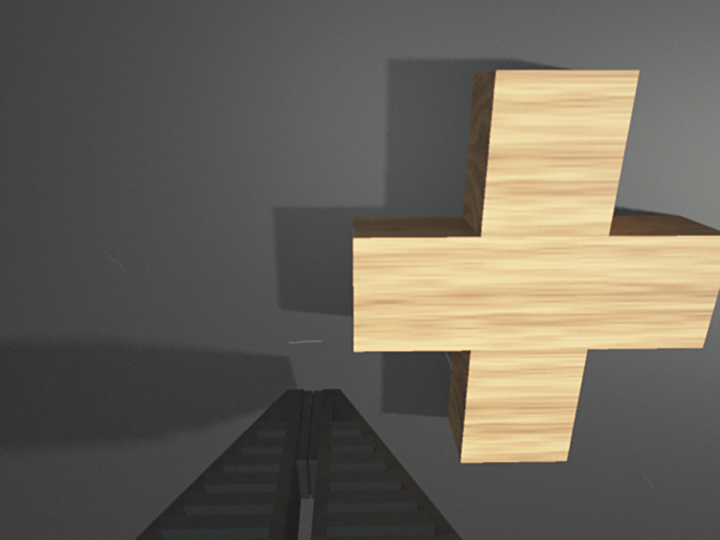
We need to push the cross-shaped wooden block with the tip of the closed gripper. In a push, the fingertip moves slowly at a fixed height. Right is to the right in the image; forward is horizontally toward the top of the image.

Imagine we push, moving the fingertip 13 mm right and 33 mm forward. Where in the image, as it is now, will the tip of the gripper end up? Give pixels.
(366, 286)

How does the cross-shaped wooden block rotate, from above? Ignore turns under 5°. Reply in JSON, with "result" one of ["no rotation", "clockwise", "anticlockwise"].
{"result": "clockwise"}

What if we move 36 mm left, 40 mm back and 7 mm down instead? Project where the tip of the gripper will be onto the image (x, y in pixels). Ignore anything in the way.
(198, 508)

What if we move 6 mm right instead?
(338, 407)

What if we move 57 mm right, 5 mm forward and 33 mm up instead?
(605, 489)

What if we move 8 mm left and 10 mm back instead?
(286, 439)
